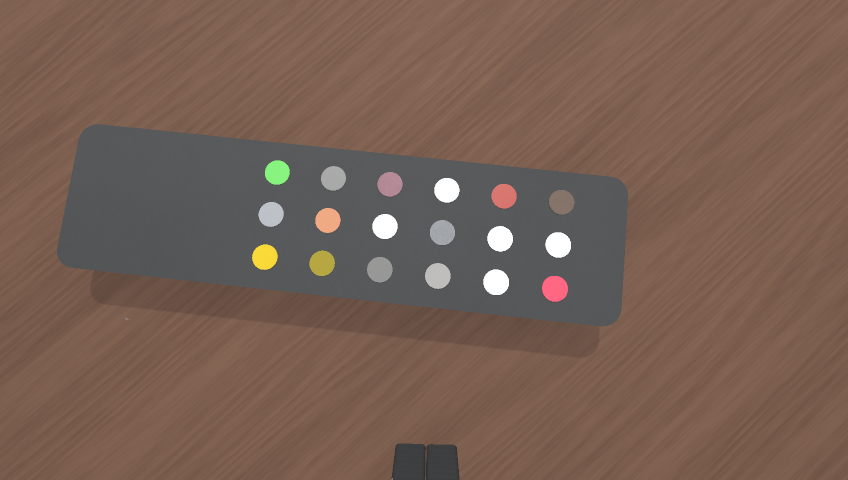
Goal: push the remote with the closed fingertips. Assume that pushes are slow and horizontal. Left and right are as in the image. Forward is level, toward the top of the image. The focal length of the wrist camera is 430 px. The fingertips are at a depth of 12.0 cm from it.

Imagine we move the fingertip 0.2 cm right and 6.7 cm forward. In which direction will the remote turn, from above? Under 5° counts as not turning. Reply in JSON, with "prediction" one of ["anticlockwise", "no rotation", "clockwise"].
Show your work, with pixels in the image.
The push goes from (426, 454) to (434, 217).
In the image, it goes mostly up.
The center of mass is at (347, 226).
The push's line passes right of the center of mass.
Pushing up, right of the center of mass, turns it counterclockwise.
Answer: {"prediction": "anticlockwise"}
